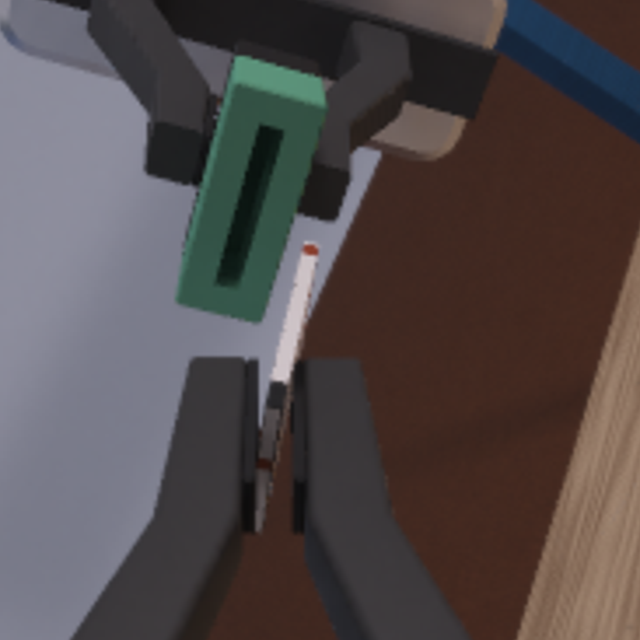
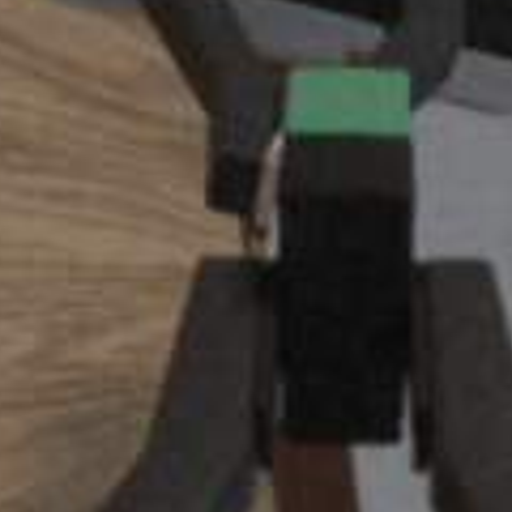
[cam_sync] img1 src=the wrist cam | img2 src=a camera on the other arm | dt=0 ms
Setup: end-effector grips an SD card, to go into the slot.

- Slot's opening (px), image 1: (248, 210)
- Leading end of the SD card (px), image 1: (301, 306)
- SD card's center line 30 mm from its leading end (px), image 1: (265, 461)
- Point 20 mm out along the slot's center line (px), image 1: (246, 271)
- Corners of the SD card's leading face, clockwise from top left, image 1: (304, 240), (319, 243), (298, 365), (285, 363)
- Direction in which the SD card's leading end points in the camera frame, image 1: [0.15, -0.65, 0.75]
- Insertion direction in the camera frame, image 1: [-0.03, -0.47, 0.88]
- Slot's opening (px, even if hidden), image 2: (346, 197)
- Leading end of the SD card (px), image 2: (259, 246)
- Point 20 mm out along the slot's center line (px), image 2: (347, 110)
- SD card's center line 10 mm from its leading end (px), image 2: (272, 219)
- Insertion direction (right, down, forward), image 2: [-0.01, 0.58, -0.81]
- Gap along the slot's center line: 4 mm
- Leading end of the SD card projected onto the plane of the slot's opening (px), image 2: (257, 267)
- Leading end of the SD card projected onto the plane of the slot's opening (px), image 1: (300, 293)

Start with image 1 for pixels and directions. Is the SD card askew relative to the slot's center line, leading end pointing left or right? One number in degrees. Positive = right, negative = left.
11

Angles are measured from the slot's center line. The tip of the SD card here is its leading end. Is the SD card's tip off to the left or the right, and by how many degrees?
The right, 11°

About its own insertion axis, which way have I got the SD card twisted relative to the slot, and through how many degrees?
Counterclockwise, through 9 degrees.

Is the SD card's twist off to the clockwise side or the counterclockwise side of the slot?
counterclockwise

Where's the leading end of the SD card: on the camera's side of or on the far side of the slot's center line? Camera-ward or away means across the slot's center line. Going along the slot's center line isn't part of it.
Far side

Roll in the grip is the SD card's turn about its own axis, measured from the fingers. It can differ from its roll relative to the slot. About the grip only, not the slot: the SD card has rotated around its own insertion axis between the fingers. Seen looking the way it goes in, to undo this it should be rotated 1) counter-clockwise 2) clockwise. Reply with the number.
1

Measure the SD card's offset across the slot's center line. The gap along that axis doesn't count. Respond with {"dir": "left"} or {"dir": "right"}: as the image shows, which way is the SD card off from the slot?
{"dir": "right"}

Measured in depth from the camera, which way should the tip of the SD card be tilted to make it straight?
Away from the camera
